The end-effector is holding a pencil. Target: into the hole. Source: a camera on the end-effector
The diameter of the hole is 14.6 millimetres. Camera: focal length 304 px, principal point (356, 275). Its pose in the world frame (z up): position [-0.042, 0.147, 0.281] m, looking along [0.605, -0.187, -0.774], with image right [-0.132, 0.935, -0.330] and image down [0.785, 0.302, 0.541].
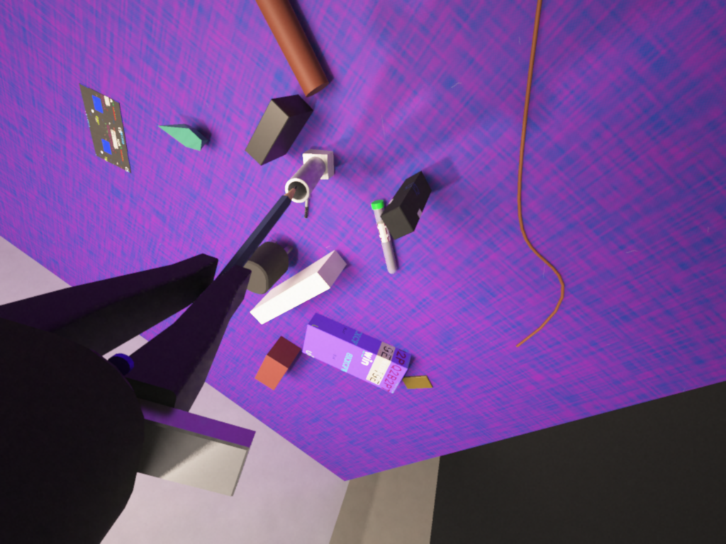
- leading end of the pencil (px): (296, 186)
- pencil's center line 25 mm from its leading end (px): (280, 207)
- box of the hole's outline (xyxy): [288, 181, 306, 200]
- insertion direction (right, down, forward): [0.11, -0.57, 0.81]
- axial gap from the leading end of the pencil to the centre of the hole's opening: 6 mm
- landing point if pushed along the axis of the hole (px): (298, 183)
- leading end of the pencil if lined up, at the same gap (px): (295, 193)

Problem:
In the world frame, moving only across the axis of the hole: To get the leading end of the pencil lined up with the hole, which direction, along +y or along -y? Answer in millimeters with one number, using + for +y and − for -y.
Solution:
-1

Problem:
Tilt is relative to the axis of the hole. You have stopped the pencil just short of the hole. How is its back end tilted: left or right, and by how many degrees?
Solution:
Left, 14°

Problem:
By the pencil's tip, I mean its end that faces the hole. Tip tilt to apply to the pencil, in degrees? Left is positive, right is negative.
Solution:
+14°

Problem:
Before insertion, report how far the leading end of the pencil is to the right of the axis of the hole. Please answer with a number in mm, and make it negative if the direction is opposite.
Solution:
2

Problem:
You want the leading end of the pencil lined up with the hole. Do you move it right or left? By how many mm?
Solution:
2 mm left

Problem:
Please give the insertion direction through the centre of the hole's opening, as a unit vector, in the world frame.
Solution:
[0.03, -0.23, -0.97]

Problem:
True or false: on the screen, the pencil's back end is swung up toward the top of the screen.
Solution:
False

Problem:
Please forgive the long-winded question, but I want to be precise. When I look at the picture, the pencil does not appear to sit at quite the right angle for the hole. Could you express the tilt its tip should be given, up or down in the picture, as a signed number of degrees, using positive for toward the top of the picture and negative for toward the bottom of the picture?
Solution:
-17°

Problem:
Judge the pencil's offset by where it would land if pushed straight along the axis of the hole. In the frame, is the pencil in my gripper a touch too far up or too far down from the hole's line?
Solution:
up

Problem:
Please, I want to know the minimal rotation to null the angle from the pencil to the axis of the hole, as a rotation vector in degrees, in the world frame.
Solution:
[-12, -18, 4]
